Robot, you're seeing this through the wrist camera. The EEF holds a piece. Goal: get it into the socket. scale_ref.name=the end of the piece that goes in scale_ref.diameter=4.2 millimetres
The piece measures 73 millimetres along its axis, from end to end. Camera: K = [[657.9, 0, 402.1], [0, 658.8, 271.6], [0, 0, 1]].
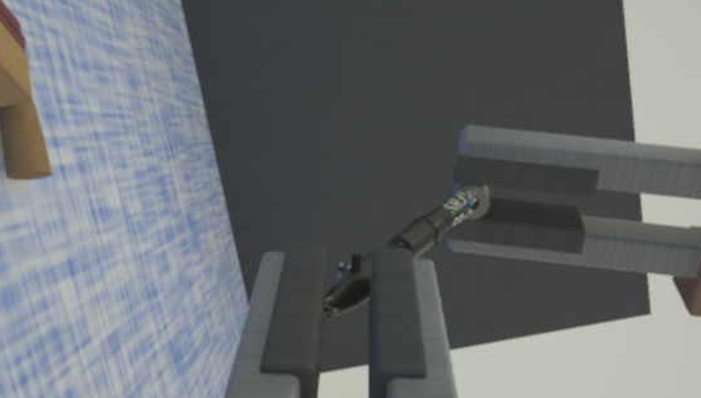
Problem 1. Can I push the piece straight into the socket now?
No. Swing the piece's back end 24° right and 5° away from the camera, pivoting on its tip. Move the piece 3.5 mm away from the camera. Then guide it straight in.
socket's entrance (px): (471, 202)
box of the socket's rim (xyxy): [463, 195, 479, 210]
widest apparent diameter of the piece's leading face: 14 px
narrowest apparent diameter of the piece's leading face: 13 px
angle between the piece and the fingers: 31°
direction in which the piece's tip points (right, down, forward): [0.48, -0.40, 0.78]
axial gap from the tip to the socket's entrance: 3.4 mm
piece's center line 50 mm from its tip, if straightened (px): (475, 283)
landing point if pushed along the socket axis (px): (470, 191)
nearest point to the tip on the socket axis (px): (471, 207)
